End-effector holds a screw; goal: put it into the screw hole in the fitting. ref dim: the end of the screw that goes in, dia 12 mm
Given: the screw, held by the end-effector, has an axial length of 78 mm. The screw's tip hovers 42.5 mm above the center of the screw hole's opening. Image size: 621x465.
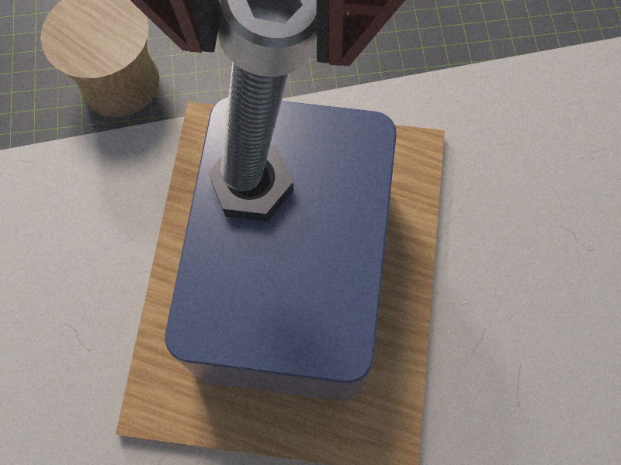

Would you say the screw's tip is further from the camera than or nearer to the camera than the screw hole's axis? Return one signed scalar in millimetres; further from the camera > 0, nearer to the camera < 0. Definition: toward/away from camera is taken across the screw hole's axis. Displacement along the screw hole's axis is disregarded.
-18.0

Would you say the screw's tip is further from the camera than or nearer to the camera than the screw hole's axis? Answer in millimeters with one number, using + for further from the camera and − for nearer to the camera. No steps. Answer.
-18.0

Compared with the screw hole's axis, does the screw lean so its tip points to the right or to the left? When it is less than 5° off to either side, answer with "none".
left

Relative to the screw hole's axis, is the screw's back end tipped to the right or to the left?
right

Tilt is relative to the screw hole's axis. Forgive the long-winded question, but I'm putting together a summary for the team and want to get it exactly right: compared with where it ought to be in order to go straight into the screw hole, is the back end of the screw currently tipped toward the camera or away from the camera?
Toward

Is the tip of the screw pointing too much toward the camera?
No
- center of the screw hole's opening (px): (250, 176)
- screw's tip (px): (241, 172)
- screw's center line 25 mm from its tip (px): (248, 132)
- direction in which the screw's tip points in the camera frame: [-0.17, 0.31, 0.94]
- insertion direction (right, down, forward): [0.01, 0.33, 0.94]
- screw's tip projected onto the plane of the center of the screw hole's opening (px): (254, 225)
